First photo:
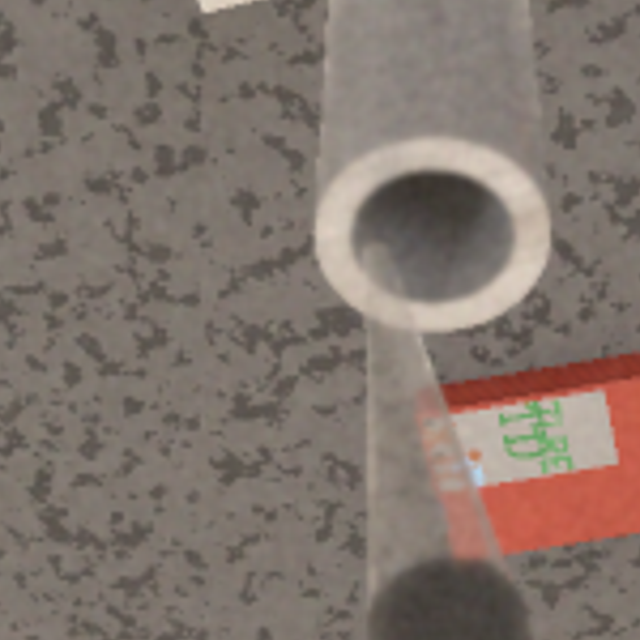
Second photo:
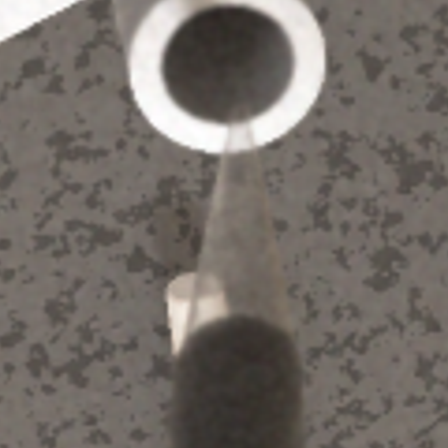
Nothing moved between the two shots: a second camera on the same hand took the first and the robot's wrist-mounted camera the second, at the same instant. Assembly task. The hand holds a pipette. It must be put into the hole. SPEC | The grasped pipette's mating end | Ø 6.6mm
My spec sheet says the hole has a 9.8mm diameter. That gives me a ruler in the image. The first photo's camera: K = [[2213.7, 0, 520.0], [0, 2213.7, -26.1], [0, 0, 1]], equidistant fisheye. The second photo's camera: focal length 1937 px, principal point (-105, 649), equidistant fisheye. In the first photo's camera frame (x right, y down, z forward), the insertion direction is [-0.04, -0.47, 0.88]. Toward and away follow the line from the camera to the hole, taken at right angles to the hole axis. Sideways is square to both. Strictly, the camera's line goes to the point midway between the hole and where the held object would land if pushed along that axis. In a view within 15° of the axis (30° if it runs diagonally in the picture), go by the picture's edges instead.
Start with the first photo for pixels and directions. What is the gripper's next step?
Swing the pipette's back end 5° to the left and 8° away from the viewer, pivoting on its tip. Shift the pipette 3 mm to the right. Then guide it straight in.
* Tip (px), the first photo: (376, 251)
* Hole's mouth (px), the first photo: (432, 237)
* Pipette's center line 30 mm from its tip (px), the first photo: (432, 548)
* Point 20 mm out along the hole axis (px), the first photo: (437, 460)
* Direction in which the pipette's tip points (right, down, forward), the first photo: [-0.14, -0.35, 0.93]
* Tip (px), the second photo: (240, 113)
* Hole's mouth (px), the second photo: (228, 65)
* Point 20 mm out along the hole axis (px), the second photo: (274, 206)
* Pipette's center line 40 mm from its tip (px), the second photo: (237, 412)
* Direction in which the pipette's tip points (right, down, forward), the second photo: [0.15, -0.63, 0.76]
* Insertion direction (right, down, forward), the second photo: [0.00, -0.68, 0.73]
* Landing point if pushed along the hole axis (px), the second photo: (237, 105)
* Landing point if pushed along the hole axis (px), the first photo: (376, 239)

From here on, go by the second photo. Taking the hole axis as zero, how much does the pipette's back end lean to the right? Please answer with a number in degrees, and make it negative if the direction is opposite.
-7
